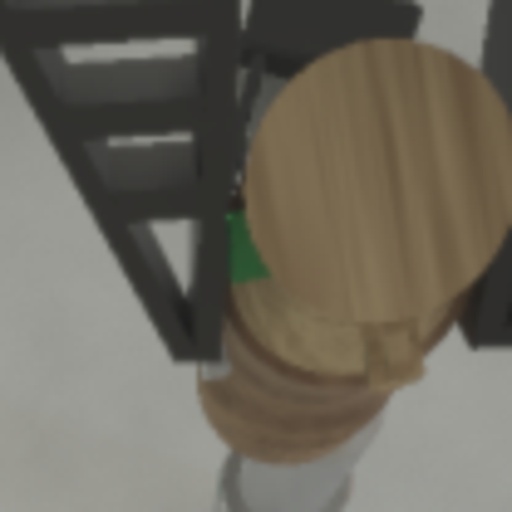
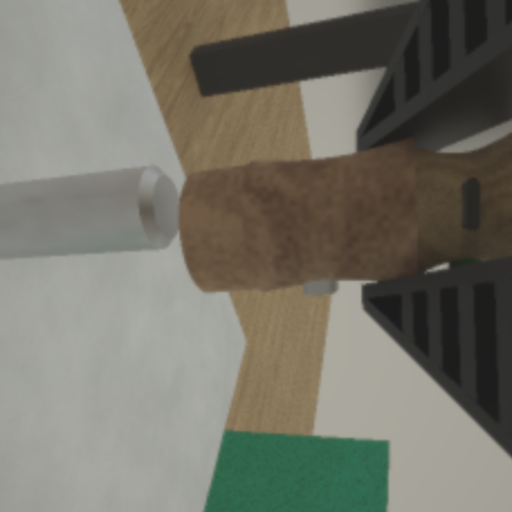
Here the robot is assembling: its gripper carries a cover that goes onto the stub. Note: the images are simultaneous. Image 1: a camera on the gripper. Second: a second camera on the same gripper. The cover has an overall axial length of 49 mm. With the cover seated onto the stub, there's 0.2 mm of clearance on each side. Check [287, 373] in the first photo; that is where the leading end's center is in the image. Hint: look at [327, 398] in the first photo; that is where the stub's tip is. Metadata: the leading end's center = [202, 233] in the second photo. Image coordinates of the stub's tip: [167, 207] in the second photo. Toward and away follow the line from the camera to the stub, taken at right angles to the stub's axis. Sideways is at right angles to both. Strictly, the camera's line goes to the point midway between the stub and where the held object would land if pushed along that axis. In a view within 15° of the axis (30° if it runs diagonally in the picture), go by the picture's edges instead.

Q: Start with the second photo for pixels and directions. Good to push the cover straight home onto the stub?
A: No. Move the cover 5 mm up in the image and 2 mm farther from the camera. Then push it straight on.
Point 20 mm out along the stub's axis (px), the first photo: [354, 344]
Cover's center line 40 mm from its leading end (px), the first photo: [356, 233]
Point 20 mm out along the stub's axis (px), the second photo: [273, 197]
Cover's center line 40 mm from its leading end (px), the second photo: [445, 209]
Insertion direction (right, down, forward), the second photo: [-0.94, 0.00, 0.34]
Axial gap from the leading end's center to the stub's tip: 7 mm
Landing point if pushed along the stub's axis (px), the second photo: [165, 236]
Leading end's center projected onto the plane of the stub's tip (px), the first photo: [281, 391]
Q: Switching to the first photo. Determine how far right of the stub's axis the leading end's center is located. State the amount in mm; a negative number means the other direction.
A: -5
